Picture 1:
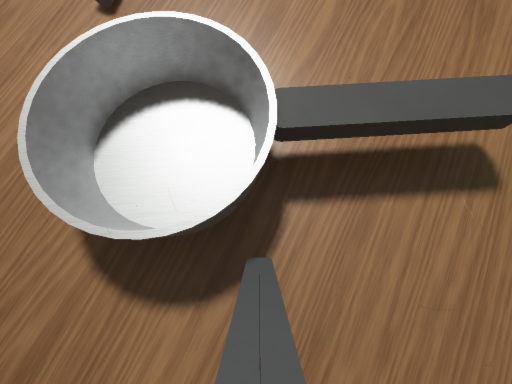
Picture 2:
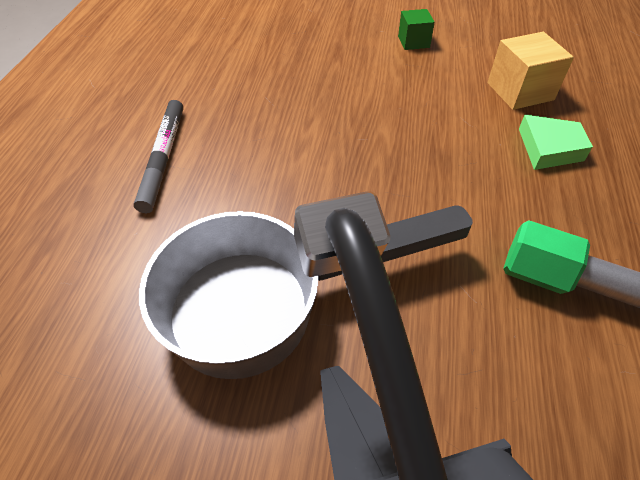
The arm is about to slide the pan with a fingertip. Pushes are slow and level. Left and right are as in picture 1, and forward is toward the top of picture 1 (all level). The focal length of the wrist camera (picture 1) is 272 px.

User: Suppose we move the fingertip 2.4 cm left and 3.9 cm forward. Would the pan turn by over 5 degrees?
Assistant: No.
